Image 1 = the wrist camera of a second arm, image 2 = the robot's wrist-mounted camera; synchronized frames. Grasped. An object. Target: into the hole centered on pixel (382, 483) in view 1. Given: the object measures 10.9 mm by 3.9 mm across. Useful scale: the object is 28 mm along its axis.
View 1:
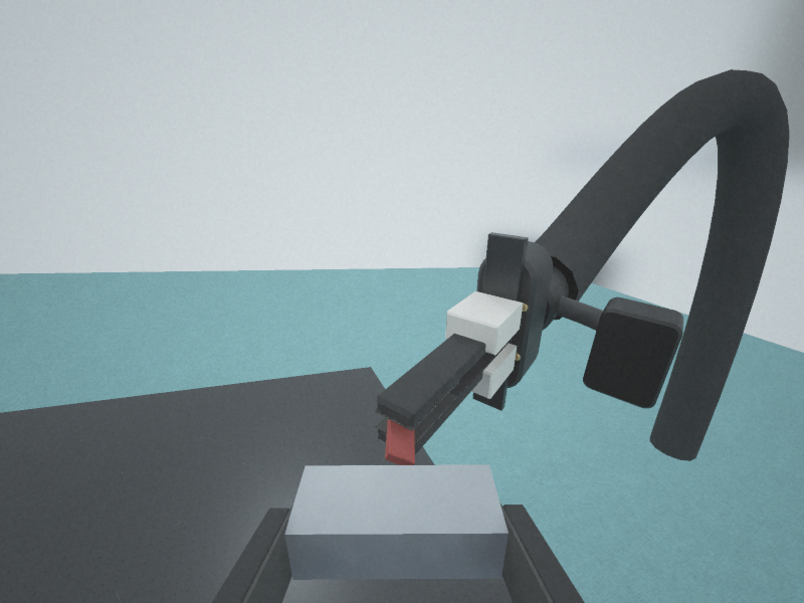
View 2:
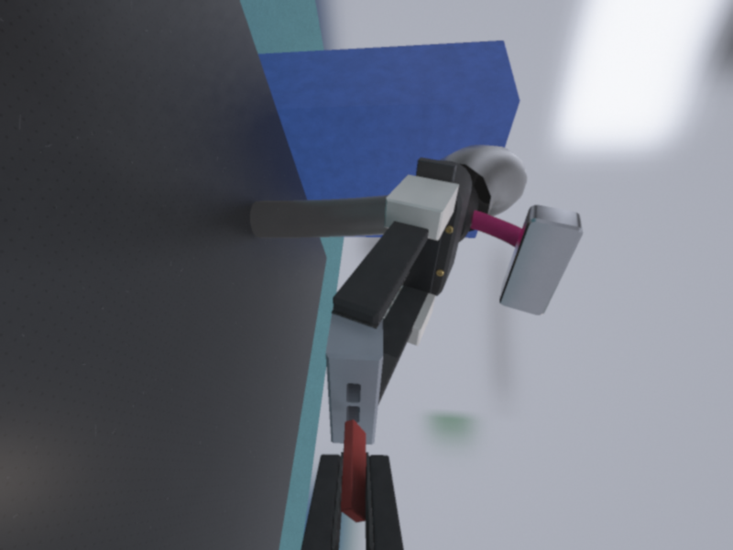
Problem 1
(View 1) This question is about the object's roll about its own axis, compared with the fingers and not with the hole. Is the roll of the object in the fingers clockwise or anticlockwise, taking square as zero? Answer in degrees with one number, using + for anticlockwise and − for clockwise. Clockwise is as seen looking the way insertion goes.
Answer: 27
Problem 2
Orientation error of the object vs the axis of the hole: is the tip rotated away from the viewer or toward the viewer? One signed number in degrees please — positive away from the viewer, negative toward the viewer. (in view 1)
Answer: 2
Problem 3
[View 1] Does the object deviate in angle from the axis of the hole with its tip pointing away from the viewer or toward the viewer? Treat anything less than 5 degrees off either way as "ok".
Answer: ok
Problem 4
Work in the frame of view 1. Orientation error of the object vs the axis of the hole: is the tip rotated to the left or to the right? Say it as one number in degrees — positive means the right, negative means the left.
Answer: -1
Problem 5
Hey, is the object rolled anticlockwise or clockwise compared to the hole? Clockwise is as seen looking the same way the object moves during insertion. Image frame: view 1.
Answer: Anticlockwise
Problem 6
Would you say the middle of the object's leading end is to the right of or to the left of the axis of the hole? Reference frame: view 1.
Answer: Right
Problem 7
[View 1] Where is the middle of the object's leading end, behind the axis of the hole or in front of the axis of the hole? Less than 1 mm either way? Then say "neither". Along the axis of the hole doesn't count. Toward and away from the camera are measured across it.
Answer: In front
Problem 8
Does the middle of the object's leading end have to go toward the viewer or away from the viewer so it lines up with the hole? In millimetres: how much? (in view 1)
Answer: Away, 2 mm
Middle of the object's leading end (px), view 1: [399, 461]
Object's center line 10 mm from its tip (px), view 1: [400, 440]
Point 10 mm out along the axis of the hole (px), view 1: [383, 460]
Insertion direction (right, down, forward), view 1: [0.00, 0.38, -0.92]
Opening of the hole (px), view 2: [353, 414]
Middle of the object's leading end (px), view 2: [355, 427]
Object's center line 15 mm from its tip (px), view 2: [354, 470]
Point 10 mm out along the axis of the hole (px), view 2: [351, 439]
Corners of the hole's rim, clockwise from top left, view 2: [346, 405], [360, 406], [359, 423], [346, 422]
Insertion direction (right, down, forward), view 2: [0.03, -0.60, 0.80]
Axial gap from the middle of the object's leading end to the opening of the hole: 8 mm
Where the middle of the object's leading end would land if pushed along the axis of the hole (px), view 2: [356, 406]
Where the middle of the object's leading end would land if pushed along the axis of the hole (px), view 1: [399, 480]
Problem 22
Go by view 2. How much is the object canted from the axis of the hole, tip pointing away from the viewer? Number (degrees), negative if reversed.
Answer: 1
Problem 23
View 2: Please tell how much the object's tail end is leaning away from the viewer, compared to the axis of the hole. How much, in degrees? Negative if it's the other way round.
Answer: -1
